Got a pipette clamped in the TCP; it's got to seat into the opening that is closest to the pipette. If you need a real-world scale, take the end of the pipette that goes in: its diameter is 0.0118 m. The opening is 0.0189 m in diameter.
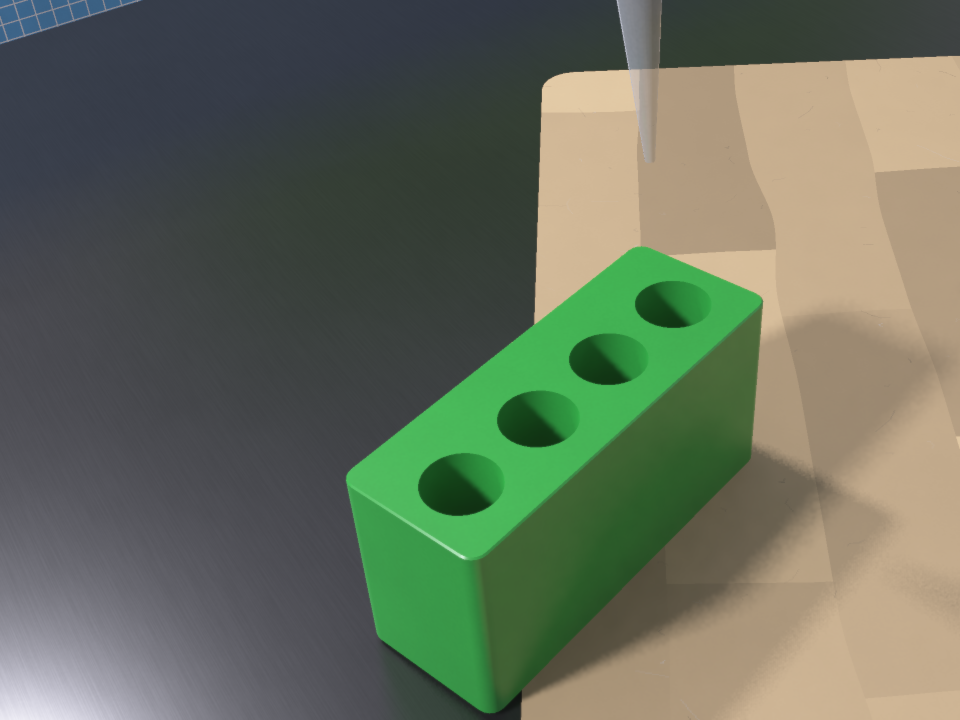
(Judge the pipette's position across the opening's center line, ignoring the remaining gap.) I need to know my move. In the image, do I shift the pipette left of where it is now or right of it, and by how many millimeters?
Right of it, 6.0 mm
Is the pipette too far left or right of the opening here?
left
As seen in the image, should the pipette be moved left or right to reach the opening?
Right
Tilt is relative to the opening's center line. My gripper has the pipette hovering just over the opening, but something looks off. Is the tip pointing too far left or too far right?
Too far right.
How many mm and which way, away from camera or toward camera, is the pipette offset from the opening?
2.1 mm away from the camera.
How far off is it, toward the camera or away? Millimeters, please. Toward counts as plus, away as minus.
-2.1 mm
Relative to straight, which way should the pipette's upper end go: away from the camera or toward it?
Its upper end should go toward the camera.
